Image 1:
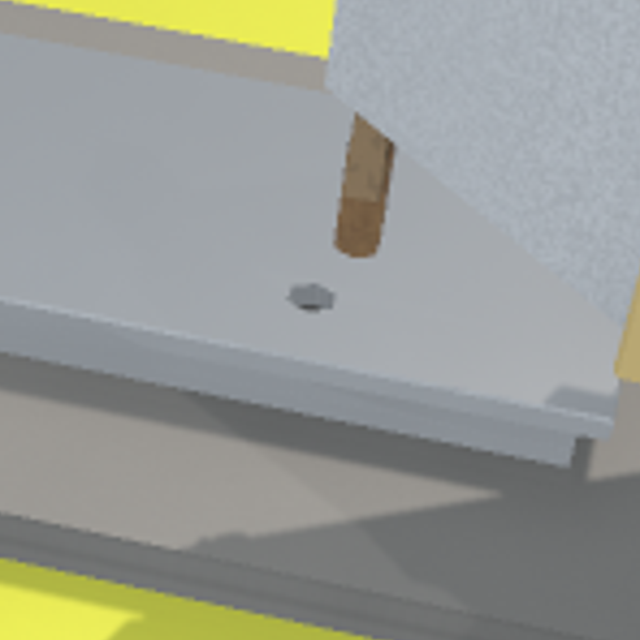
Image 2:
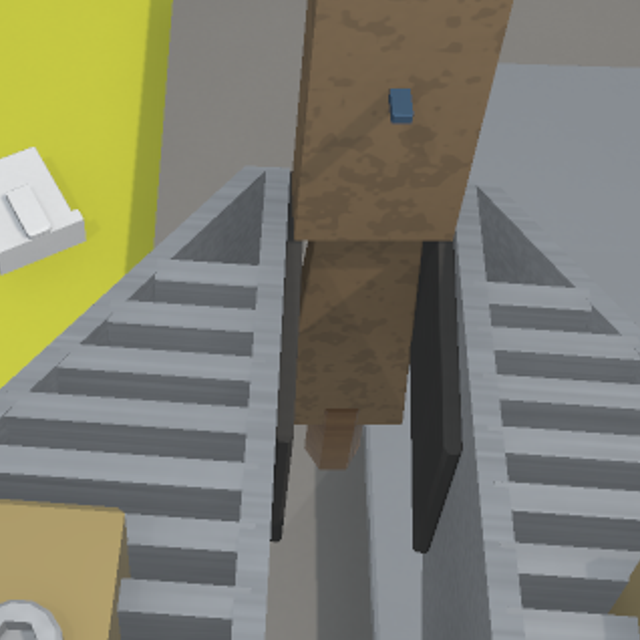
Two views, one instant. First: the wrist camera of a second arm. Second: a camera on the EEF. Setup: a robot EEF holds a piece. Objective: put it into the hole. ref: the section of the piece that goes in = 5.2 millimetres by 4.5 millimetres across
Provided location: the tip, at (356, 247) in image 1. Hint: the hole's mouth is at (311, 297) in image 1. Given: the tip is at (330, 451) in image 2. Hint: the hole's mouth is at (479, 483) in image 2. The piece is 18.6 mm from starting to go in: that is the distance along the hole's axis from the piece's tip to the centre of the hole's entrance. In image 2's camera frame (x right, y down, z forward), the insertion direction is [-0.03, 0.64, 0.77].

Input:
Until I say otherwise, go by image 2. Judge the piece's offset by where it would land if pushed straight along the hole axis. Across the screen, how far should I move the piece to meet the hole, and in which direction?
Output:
15.2 mm to the right

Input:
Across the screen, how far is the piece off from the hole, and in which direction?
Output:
15.2 mm to the left

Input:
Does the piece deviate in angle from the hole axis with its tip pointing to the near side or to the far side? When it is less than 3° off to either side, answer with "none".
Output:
none

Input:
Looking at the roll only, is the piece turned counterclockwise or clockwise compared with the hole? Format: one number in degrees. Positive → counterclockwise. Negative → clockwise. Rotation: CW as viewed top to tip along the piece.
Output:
2

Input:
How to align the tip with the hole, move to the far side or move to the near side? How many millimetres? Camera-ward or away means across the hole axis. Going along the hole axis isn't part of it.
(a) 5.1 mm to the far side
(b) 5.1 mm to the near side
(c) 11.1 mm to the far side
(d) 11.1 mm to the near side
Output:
c
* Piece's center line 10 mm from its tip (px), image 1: (370, 158)
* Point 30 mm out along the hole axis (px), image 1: (345, 52)
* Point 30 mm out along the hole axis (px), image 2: (532, 338)
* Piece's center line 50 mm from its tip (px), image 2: (388, 101)
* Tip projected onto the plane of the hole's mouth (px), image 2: (317, 531)
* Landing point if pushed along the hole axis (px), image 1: (334, 395)
